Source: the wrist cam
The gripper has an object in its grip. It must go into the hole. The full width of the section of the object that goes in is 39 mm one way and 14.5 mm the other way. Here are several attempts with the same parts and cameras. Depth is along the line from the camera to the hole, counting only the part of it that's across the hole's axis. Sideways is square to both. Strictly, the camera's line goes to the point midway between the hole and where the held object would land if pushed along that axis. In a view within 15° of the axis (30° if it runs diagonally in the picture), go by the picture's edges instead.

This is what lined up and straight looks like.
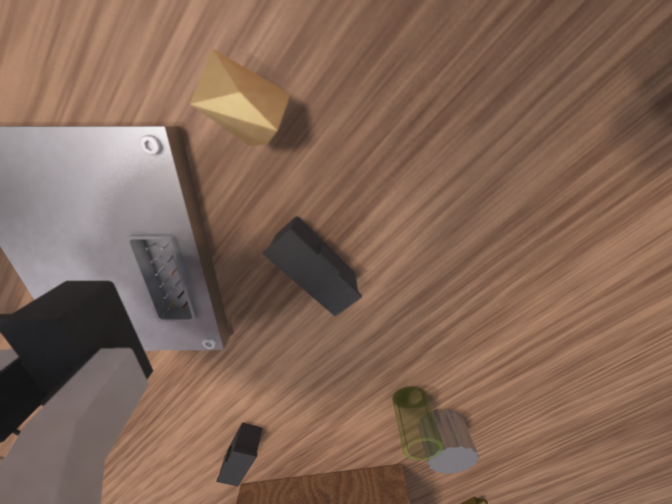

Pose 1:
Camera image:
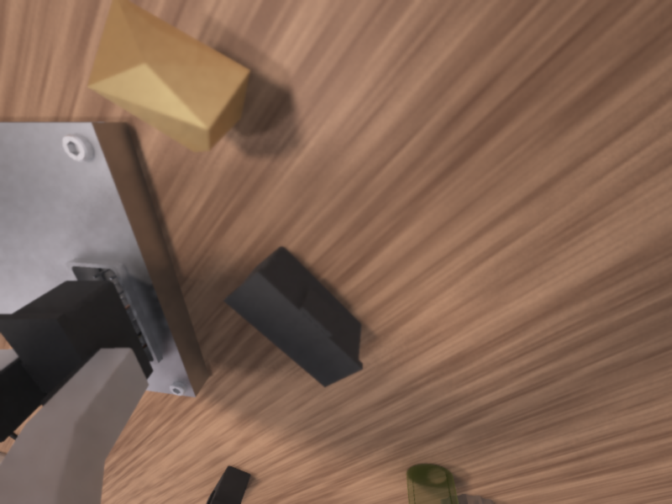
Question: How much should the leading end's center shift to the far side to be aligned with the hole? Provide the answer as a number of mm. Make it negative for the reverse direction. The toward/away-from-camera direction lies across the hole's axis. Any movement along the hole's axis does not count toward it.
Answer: +0.9

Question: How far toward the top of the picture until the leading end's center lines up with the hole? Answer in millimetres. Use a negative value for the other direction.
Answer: +2.6

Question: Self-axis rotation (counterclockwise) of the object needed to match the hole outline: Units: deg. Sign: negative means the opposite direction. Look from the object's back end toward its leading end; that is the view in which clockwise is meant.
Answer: 0

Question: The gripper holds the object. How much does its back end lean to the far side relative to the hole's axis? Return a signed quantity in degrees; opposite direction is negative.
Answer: -7
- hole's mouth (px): [116, 318]
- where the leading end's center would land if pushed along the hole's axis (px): [123, 322]
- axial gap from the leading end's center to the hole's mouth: 3.9 mm

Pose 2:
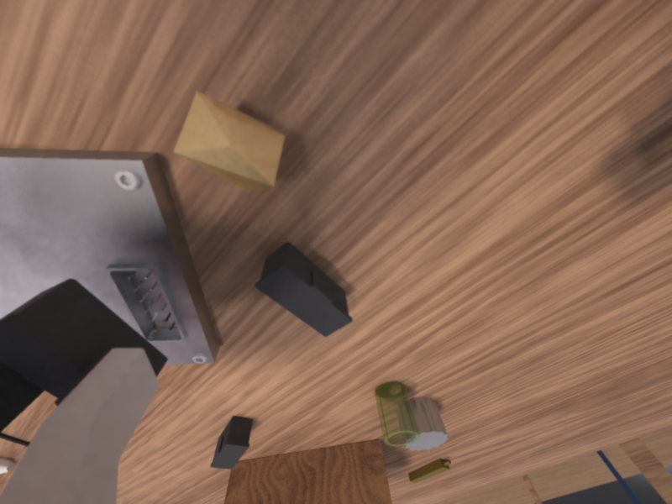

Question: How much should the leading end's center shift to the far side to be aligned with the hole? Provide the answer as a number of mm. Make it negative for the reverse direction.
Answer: +9.1

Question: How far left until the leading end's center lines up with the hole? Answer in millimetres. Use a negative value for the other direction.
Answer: -6.4

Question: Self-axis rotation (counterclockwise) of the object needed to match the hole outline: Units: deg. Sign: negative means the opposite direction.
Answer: -27

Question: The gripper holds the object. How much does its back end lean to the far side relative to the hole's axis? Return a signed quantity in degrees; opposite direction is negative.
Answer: 0
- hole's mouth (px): [149, 309]
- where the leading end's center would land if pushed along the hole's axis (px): [141, 288]
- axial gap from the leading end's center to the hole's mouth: 19.3 mm

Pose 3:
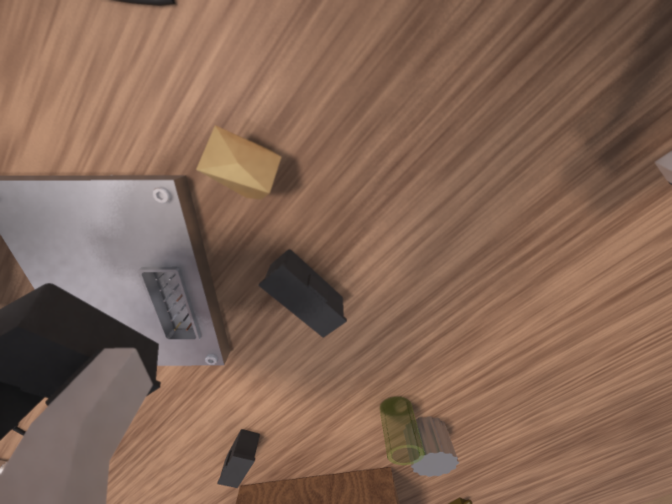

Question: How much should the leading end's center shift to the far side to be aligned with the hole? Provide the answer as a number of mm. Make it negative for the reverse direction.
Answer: +14.0

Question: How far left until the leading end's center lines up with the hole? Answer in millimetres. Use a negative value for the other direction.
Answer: -14.5

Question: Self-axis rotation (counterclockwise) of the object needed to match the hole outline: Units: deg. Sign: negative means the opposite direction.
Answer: -23
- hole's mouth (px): [170, 308]
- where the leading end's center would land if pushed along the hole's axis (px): [159, 271]
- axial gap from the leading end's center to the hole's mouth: 35.8 mm

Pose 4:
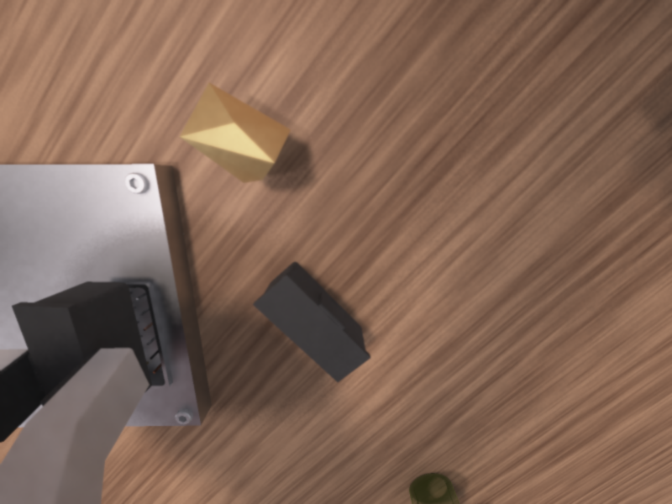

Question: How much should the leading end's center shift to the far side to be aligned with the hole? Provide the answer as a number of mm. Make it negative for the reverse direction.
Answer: +3.3

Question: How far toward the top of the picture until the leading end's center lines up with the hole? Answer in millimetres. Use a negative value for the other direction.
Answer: -3.6

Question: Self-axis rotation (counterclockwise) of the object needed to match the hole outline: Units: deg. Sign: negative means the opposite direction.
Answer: 0

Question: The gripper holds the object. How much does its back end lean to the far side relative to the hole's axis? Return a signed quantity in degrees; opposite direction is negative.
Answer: +4
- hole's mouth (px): [134, 339]
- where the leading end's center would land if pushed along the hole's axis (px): [133, 327]
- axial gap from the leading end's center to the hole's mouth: 5.5 mm

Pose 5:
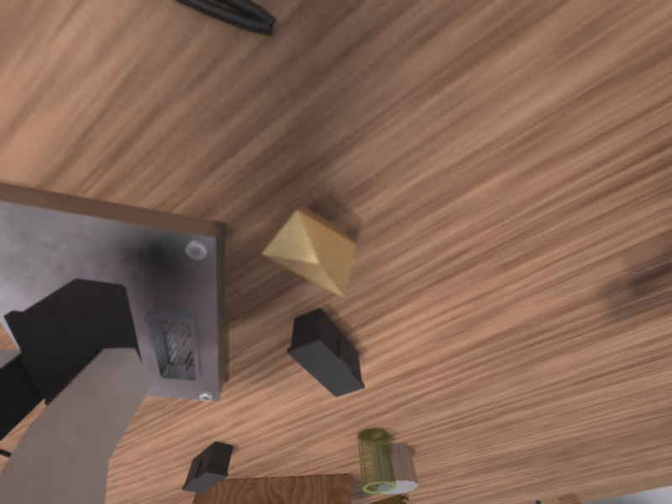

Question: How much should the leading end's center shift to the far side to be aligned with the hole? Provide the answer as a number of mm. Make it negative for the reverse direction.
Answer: +16.9

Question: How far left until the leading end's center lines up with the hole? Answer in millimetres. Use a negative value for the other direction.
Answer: -21.3

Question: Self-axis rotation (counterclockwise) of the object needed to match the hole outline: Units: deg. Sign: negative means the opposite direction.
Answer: -3

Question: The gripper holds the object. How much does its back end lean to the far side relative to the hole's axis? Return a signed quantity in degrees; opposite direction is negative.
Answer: -5
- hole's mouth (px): [174, 353]
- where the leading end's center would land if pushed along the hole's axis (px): [131, 307]
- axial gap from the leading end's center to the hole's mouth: 10.0 mm

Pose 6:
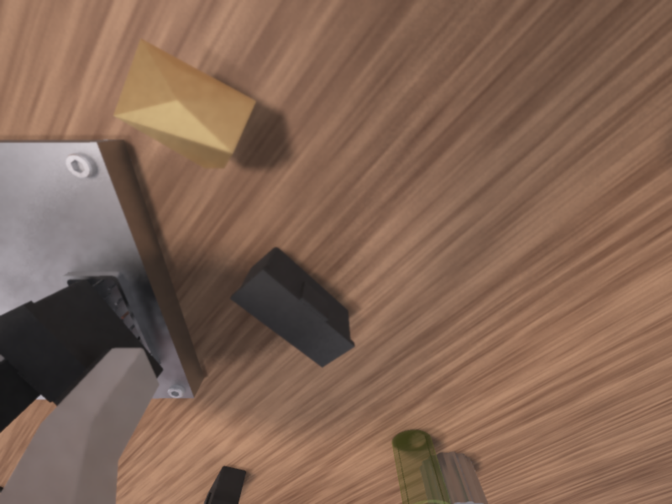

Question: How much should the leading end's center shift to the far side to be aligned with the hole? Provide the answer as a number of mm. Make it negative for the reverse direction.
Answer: +2.5

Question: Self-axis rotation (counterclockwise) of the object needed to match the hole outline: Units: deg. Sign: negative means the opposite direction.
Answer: -24

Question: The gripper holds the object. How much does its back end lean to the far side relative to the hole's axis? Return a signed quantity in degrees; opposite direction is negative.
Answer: -8
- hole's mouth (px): [113, 327]
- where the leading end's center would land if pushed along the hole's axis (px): [120, 325]
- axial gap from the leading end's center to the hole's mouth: 4.7 mm
